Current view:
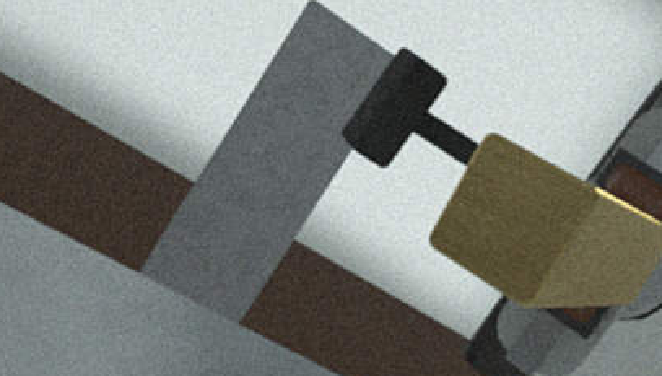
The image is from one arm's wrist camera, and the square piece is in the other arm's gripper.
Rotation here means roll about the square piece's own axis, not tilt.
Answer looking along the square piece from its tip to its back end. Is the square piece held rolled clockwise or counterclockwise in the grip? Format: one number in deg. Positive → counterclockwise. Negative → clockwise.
4
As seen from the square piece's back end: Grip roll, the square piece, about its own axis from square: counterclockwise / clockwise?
Clockwise
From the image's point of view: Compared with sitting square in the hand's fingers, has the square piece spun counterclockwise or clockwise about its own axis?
Counterclockwise
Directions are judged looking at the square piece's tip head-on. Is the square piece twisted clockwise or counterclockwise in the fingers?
Counterclockwise
